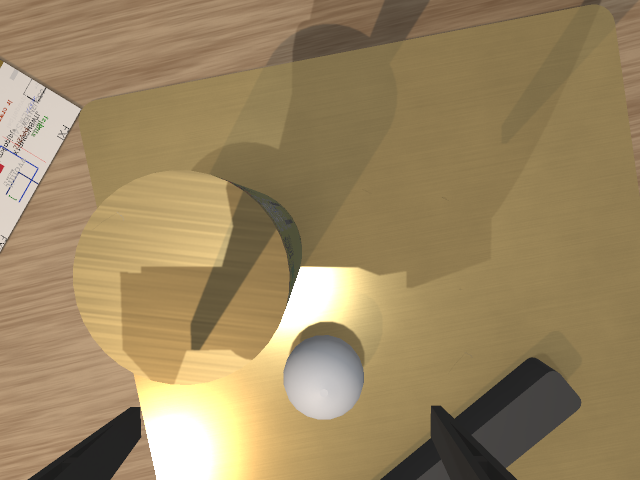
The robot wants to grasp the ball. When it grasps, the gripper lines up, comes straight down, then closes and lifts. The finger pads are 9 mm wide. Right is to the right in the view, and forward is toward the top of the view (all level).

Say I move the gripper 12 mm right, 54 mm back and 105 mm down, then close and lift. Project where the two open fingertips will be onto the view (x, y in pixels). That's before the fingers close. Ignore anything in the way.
(244, 424) and (400, 424)

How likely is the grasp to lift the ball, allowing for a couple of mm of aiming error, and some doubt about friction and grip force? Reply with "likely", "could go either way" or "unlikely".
unlikely

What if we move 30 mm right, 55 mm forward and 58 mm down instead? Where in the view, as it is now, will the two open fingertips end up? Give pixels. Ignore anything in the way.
(266, 227) and (468, 226)

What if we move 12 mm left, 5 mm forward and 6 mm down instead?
(109, 395) and (387, 393)
